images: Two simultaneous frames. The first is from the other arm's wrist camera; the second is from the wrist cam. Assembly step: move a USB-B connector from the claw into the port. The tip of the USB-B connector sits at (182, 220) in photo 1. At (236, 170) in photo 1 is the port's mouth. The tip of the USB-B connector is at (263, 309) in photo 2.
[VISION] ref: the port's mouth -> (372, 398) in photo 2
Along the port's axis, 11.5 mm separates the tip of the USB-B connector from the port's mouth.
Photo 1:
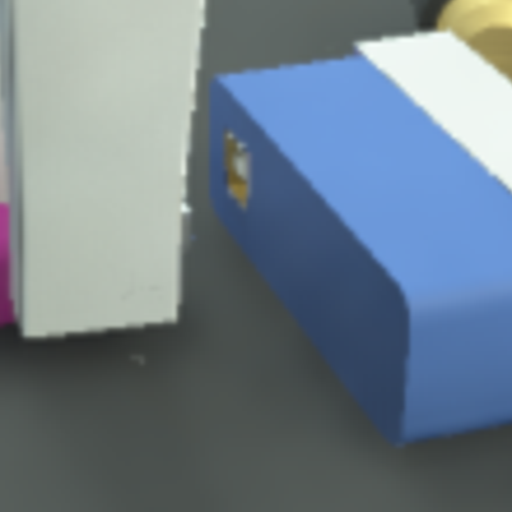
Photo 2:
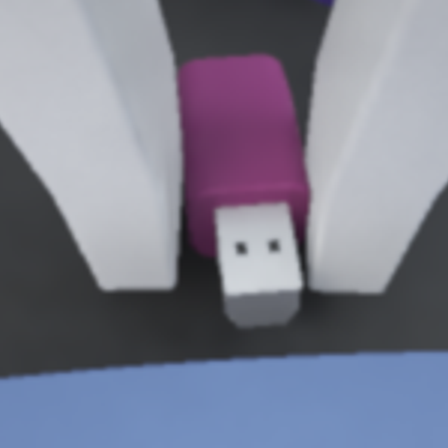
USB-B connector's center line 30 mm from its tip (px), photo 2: (234, 120)
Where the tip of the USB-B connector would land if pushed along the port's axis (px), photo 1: (262, 207)
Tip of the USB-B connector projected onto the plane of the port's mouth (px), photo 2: (272, 406)
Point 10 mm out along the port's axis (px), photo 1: (169, 180)
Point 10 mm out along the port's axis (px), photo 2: (360, 313)
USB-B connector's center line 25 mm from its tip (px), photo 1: (5, 262)

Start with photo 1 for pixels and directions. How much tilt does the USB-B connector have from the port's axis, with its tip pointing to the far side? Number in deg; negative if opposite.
0
